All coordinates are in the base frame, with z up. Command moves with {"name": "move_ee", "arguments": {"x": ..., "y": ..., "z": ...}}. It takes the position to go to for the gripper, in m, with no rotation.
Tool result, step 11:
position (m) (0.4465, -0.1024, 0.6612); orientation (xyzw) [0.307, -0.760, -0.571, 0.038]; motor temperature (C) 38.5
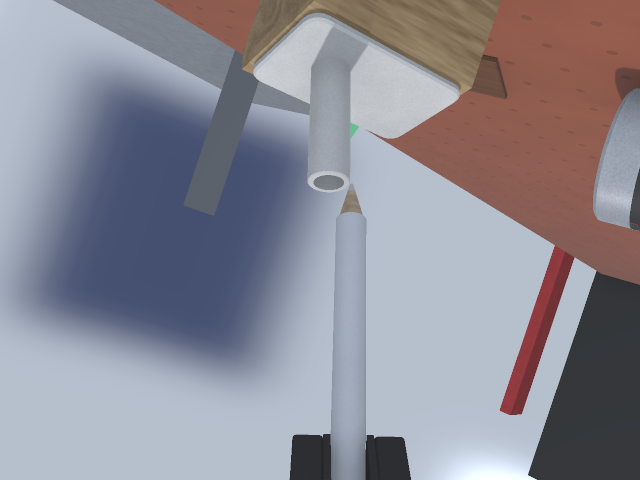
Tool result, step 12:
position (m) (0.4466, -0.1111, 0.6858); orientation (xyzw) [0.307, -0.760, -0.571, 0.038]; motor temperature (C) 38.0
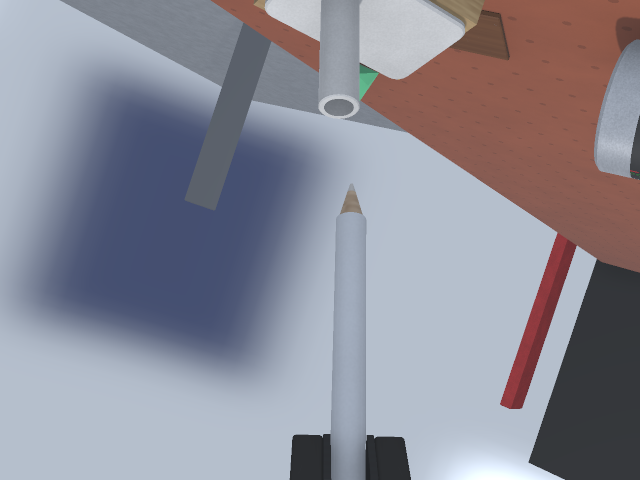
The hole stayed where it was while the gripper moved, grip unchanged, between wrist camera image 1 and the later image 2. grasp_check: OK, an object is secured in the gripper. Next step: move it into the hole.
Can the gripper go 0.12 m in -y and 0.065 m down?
{"name": "move_ee", "arguments": {"x": 0.4466, "y": -0.2311, "z": 0.6208}}
